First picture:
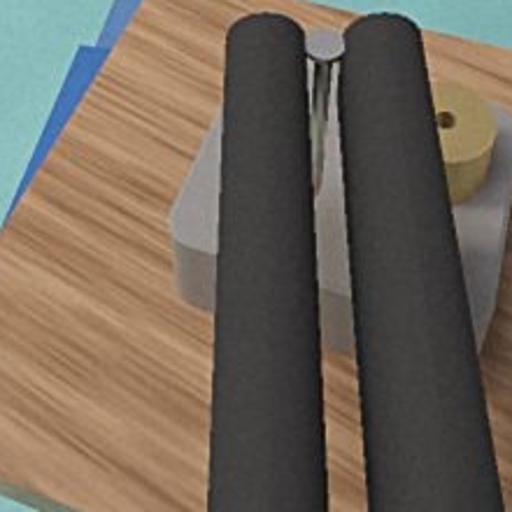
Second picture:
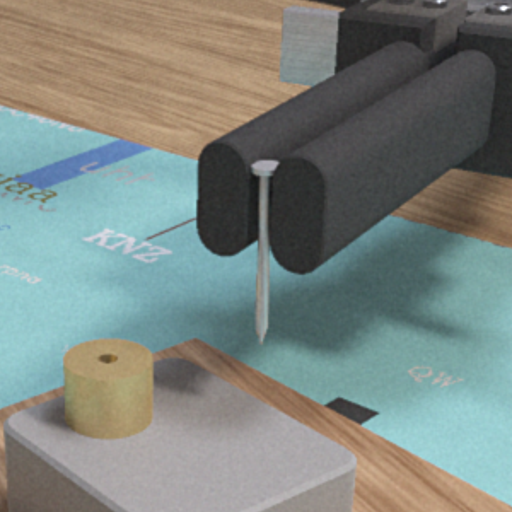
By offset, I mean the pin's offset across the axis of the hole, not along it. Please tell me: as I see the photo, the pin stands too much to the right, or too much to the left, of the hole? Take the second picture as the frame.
Too much to the right
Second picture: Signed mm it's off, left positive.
-29.5 mm
